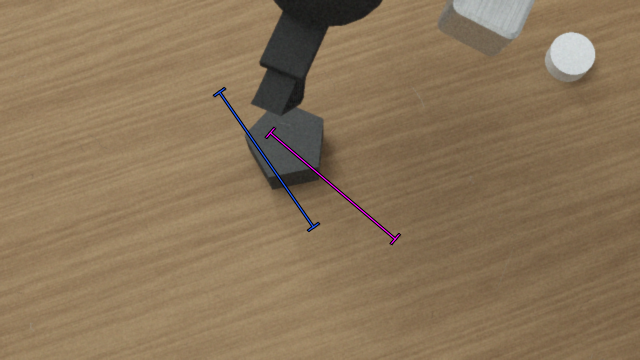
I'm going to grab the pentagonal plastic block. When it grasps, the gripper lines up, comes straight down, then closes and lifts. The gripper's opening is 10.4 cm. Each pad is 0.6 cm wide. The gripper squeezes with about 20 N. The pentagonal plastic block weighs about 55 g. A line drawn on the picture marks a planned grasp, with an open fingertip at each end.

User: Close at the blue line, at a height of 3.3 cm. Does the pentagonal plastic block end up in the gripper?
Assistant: Yes.
